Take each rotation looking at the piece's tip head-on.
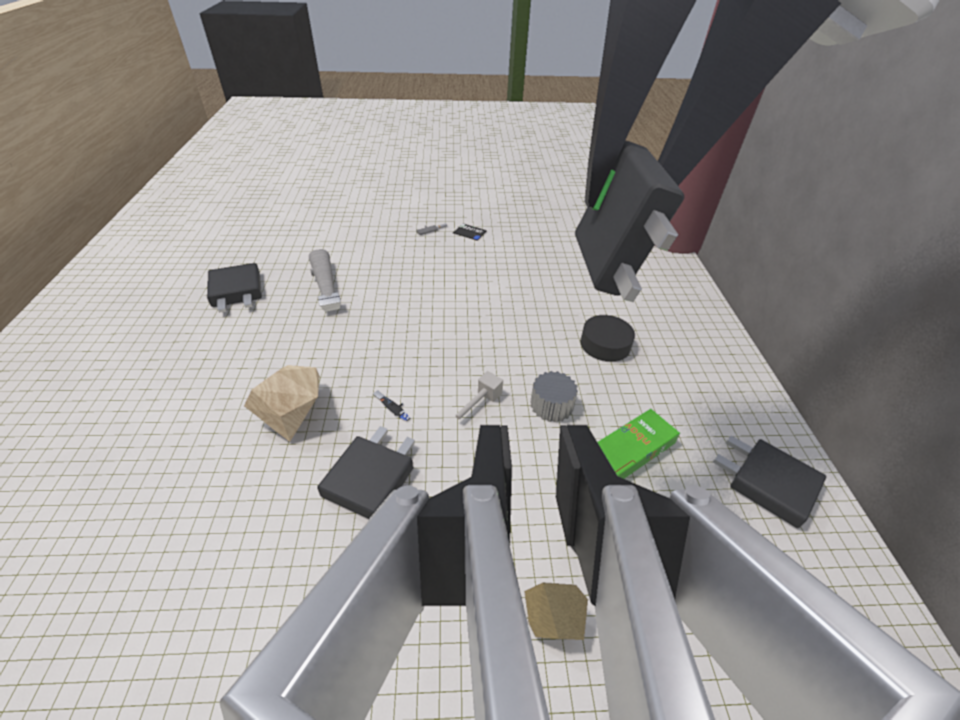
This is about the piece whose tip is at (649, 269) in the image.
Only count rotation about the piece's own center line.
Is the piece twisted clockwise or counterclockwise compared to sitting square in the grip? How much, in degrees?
counterclockwise, 6°
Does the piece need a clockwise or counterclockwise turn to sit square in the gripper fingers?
clockwise
